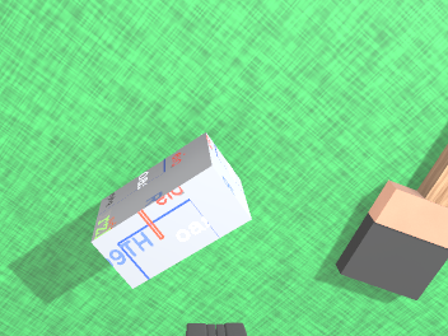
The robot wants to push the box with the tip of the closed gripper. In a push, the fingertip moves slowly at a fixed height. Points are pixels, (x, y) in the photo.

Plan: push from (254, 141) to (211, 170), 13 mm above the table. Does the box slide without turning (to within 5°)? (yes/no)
yes
